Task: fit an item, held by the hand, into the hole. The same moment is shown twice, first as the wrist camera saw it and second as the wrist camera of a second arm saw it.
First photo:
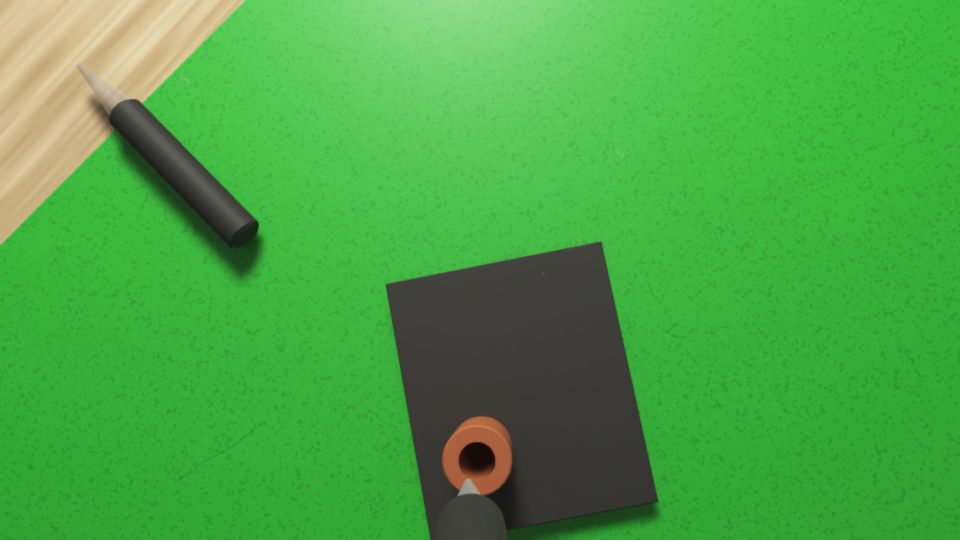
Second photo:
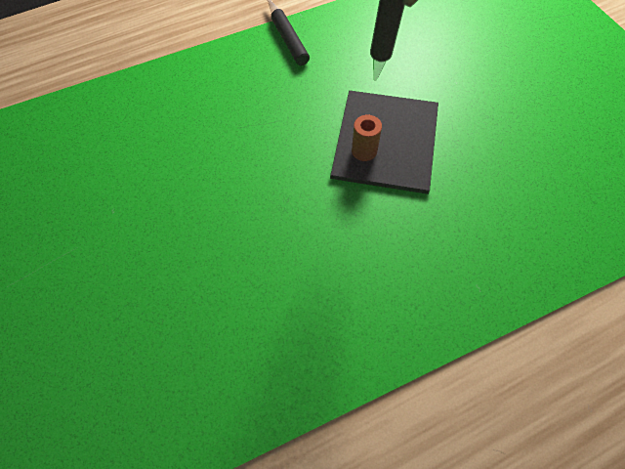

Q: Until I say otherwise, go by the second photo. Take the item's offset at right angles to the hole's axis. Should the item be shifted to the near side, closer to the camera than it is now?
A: Yes
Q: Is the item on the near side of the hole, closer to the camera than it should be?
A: No
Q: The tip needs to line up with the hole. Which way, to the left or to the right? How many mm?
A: Left, 0.5 mm
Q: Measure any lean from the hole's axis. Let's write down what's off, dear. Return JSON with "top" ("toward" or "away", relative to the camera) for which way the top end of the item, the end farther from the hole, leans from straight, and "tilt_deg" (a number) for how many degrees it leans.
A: {"top": "toward", "tilt_deg": 9}
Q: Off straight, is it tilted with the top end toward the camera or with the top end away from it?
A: Top toward
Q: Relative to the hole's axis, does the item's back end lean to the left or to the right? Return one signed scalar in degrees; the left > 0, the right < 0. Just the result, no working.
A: -3
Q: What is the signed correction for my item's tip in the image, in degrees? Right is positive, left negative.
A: 3°
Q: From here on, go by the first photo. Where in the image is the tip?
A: [468, 483]
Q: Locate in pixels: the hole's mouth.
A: [477, 460]
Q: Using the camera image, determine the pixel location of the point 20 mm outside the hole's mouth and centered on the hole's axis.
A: [472, 473]
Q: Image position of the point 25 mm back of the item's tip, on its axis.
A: [471, 532]
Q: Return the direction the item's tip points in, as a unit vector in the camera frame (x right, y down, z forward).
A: [-0.03, -0.02, 1.00]
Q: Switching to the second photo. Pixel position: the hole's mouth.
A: [368, 125]
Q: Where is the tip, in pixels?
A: [375, 79]
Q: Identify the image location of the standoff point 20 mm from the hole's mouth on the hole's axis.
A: [371, 103]
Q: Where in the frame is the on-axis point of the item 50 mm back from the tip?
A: [390, 12]
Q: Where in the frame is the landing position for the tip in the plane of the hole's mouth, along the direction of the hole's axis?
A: [368, 124]
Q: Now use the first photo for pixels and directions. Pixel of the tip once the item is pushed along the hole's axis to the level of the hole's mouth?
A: [477, 456]
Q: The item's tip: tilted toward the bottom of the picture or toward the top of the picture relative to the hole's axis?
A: Up
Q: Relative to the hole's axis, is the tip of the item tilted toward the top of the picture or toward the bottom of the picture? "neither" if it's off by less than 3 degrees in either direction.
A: Up
